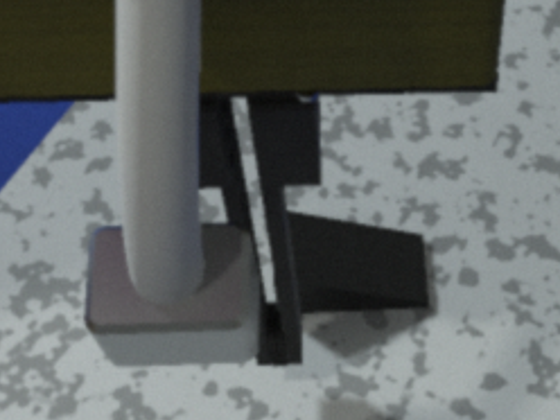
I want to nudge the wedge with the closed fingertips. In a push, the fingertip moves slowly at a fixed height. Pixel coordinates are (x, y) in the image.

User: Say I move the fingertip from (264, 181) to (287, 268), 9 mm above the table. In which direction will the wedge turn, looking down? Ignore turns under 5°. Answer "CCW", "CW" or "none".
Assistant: CCW
